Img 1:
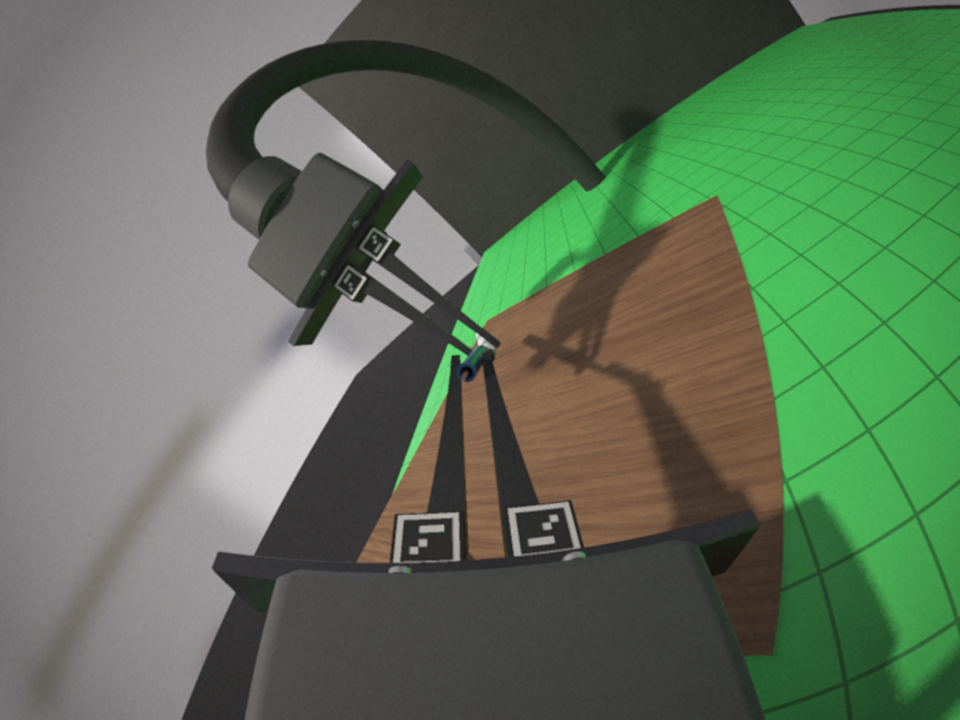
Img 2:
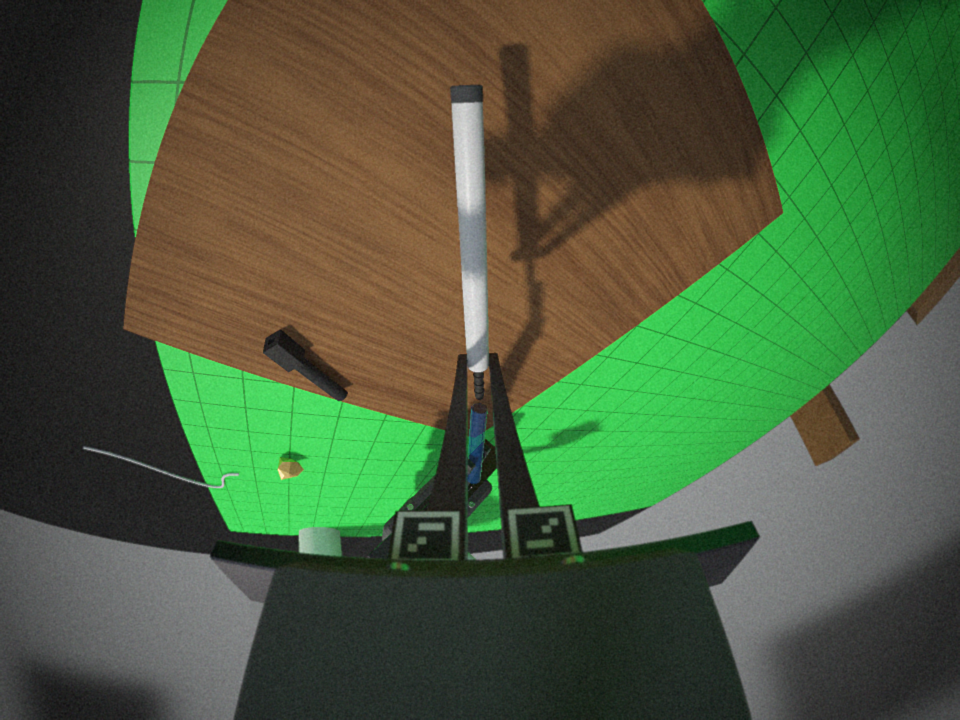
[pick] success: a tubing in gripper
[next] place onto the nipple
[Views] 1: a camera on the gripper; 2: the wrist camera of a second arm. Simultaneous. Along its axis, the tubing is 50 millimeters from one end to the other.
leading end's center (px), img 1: (481, 352)
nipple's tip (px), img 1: (491, 358)
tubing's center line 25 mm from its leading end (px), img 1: (475, 360)
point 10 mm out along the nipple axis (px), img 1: (492, 361)
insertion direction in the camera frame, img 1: [-0.02, -0.20, 0.98]
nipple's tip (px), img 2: (479, 396)
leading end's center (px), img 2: (479, 408)
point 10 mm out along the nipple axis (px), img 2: (480, 411)
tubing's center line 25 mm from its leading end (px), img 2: (476, 446)
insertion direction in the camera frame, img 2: [-0.04, -0.73, -0.68]
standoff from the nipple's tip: 1.0 mm
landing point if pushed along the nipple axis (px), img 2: (479, 406)
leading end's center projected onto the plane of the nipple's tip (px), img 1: (481, 351)
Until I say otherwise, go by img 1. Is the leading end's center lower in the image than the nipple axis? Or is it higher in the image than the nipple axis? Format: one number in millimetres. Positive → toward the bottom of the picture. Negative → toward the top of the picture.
-3.3
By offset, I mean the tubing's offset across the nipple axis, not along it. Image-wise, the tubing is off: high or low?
High
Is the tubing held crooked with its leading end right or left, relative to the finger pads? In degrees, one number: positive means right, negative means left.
9
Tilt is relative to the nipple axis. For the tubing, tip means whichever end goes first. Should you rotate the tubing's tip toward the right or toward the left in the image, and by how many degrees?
Toward the left, 9°
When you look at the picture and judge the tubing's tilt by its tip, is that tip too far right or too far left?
The tip is too far right.
